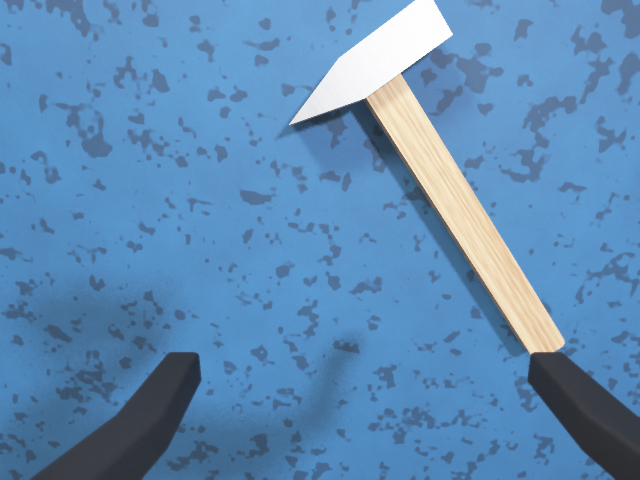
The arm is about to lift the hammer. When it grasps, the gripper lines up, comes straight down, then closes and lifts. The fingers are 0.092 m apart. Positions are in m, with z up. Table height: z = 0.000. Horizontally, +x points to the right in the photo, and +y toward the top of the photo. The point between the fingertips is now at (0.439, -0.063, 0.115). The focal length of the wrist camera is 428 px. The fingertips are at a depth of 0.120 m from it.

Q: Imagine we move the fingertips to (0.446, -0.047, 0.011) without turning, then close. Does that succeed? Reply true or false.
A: false

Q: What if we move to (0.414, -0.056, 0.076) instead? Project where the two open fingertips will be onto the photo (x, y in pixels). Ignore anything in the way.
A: (161, 294) and (413, 293)

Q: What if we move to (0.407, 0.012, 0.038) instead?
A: (163, 103) and (388, 101)

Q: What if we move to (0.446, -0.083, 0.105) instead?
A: (235, 409) and (529, 409)

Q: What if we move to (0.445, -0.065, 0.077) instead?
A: (247, 318) and (499, 317)
